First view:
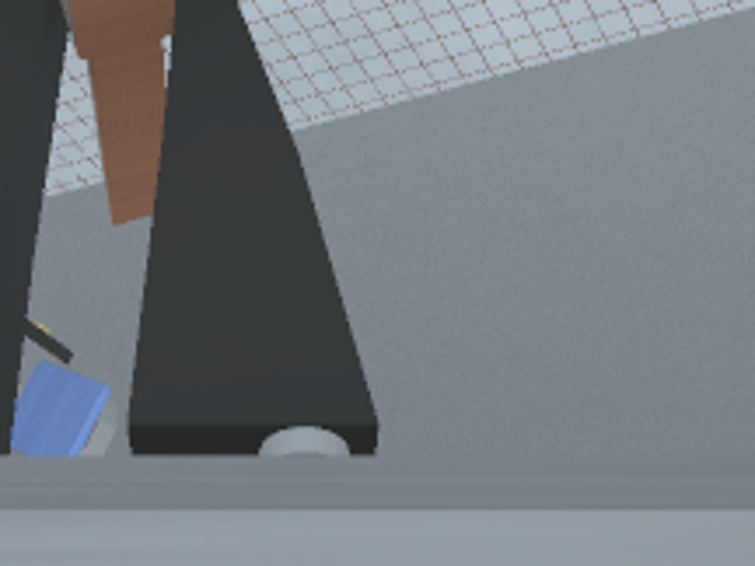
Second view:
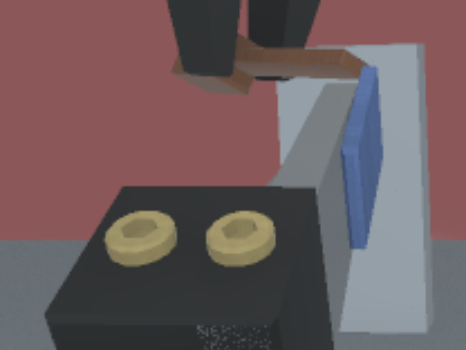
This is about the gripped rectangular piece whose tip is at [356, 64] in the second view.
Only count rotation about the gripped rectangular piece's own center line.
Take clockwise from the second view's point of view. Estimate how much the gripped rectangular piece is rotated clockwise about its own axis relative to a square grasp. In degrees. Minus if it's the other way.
20
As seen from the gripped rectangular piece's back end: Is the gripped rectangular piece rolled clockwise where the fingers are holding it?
No
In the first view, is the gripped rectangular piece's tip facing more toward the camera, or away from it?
Away
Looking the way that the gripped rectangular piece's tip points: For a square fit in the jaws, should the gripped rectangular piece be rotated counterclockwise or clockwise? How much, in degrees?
Clockwise, 20°
